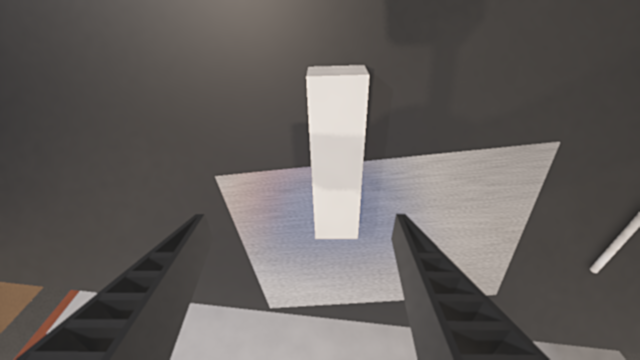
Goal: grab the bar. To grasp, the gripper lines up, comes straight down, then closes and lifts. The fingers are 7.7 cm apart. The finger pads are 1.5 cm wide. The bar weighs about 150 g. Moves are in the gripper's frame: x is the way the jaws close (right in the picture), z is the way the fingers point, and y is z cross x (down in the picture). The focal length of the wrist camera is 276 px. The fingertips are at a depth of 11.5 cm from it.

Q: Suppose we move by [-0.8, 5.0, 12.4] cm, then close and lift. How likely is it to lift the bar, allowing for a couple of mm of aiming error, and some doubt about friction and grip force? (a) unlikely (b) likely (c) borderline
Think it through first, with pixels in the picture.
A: Open fingertips: [260, 167] and [347, 167]
Their height above the table: 0.7 cm
Way in: a finger hits the bar at [354, 172].
Answer: a

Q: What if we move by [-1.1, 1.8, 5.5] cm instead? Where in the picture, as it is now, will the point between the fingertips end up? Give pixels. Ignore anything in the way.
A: [290, 183]

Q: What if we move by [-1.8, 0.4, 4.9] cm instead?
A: [275, 169]

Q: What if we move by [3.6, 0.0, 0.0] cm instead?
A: [387, 226]

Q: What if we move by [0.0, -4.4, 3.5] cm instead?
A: [301, 93]

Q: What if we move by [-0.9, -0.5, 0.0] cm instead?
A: [277, 217]

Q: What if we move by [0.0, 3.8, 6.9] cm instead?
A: [310, 194]

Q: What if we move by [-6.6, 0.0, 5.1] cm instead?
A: [191, 162]

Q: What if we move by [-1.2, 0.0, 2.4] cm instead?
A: [278, 191]
